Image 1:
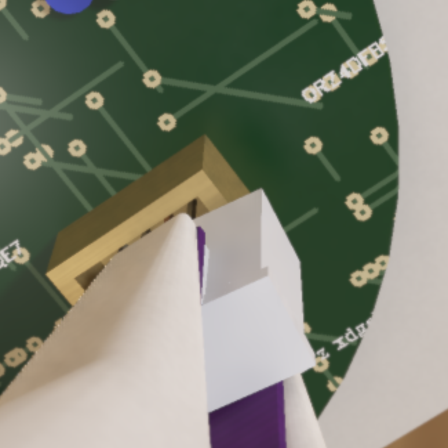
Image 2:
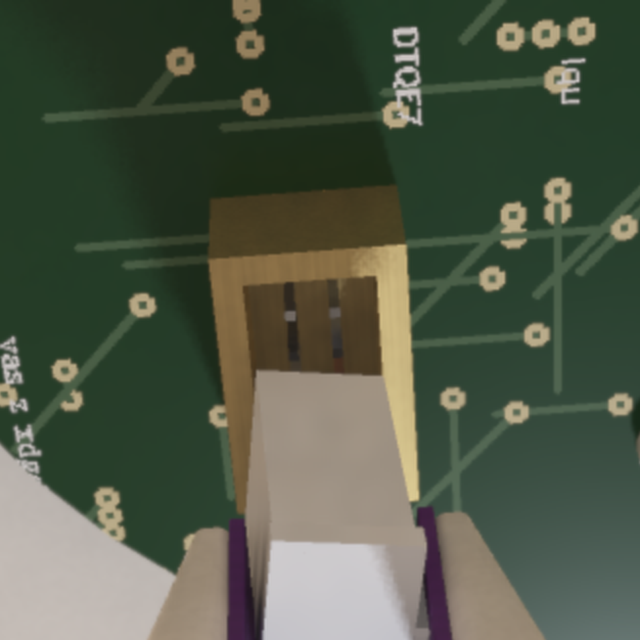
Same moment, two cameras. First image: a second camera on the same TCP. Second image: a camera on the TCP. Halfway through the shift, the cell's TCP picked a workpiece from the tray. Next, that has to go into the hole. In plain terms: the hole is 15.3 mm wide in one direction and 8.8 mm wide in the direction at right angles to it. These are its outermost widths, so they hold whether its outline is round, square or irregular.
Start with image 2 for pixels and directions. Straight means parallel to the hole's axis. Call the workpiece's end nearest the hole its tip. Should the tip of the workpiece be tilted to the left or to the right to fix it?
The tip should be tilted to the right.
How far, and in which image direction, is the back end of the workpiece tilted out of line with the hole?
2.4° to the right
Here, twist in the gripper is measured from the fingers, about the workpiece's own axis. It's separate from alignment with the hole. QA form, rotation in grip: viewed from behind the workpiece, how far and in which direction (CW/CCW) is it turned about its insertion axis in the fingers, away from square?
8.4° CW
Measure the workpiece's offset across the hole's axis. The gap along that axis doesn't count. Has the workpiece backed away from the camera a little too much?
Yes
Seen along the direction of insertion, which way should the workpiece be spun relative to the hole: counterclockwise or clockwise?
It should be spun counterclockwise.
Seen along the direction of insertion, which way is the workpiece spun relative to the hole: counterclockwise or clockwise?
It's spun clockwise.
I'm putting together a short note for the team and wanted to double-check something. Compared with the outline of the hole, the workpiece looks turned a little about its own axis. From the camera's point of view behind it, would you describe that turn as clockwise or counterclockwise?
Clockwise
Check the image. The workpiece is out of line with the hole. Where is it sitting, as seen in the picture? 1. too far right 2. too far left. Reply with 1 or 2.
2
